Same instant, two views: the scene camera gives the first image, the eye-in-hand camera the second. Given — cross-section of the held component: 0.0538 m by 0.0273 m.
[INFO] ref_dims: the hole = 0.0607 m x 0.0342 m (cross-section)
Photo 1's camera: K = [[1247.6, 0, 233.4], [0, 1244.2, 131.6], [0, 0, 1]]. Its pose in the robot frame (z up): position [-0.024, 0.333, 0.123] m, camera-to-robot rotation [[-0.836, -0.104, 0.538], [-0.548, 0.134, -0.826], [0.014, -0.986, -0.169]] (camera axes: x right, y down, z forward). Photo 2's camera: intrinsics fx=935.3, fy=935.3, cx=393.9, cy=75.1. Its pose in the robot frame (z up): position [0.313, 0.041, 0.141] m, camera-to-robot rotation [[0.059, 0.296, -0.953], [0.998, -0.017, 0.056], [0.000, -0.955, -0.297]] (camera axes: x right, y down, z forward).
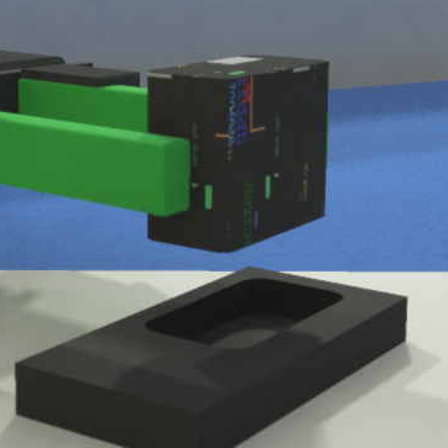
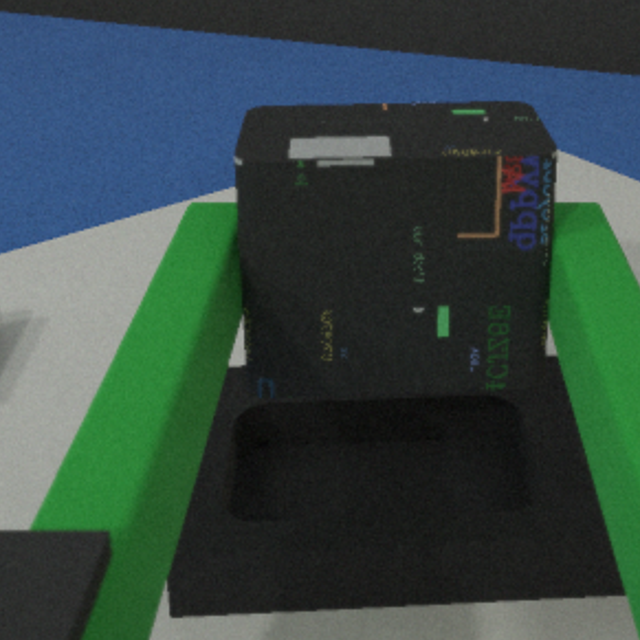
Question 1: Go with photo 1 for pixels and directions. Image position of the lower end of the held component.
[239, 226]

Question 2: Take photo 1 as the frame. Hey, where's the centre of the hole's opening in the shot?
[247, 310]

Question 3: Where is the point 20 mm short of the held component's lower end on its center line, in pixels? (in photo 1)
[240, 155]

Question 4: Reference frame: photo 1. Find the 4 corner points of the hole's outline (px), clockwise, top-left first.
[133, 327], [254, 275], [352, 294], [240, 352]

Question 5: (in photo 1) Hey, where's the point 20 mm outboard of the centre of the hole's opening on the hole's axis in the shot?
[249, 241]

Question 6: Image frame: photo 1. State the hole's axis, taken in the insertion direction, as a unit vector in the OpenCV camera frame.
[-0.01, 0.99, 0.17]

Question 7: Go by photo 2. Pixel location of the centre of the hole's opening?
[380, 452]

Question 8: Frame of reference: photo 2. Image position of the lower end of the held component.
[393, 349]

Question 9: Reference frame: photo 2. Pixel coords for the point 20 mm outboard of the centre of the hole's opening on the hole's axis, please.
[380, 366]

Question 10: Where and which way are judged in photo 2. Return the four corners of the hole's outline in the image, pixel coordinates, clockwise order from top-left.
[236, 404], [515, 393], [549, 509], [217, 523]

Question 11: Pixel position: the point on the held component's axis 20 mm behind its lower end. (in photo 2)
[393, 255]

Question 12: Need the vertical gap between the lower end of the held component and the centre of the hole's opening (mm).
24.6

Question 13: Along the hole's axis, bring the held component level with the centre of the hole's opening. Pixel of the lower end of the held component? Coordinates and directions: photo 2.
[393, 457]

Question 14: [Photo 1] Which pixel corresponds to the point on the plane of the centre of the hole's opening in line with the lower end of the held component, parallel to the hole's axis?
[238, 311]

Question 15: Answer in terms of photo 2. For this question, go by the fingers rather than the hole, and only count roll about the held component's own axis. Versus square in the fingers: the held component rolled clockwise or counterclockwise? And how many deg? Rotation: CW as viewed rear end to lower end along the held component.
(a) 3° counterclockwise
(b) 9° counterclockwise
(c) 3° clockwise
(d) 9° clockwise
a

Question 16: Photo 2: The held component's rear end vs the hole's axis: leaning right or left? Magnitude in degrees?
0°

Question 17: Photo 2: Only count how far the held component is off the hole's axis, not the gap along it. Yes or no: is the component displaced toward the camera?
Yes

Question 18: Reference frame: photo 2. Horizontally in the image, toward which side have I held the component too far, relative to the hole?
The right.

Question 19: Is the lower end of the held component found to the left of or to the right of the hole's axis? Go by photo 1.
left

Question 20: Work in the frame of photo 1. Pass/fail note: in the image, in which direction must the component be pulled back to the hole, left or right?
Right
